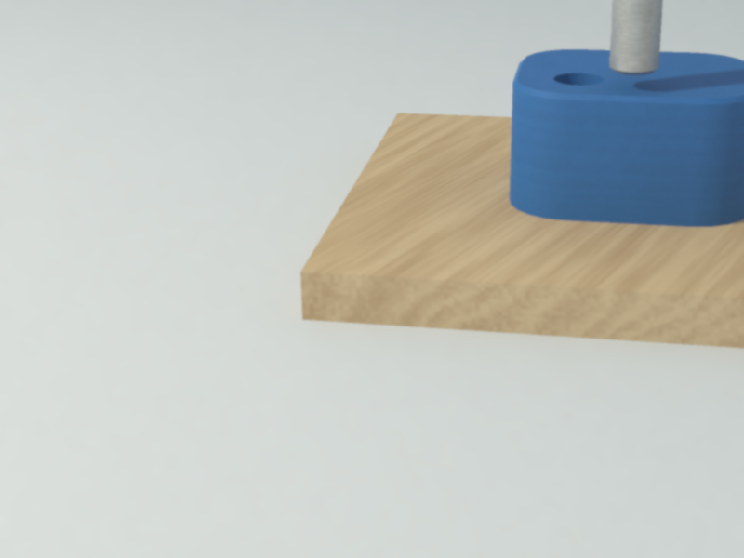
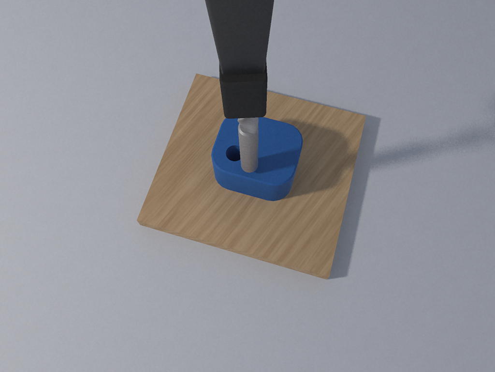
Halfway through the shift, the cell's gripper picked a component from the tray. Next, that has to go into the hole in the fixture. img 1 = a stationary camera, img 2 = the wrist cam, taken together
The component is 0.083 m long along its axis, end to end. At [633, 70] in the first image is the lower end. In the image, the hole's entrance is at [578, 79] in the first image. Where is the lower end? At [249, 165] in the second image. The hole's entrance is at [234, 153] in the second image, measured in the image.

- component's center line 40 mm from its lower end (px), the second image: [248, 123]
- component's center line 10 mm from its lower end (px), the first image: [636, 10]
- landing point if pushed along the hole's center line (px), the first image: [632, 88]
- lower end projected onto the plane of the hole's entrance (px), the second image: [249, 168]
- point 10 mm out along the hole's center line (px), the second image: [234, 143]
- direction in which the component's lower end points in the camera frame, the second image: [0.02, 0.37, 0.93]
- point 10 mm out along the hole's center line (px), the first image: [581, 21]
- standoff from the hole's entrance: 3.0 mm

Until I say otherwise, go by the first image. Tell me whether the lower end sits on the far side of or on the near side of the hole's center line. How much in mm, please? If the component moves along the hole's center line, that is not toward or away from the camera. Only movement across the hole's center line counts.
near side, 5.5 mm

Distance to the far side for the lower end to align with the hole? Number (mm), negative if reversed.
5.5

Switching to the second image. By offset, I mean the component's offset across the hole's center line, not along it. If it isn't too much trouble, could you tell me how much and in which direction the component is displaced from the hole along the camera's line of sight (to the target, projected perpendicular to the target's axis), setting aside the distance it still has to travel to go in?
8.1 mm toward the camera

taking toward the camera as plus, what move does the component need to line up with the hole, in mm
-8.1 mm

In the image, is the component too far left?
No

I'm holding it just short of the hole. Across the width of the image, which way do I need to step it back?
To the left.
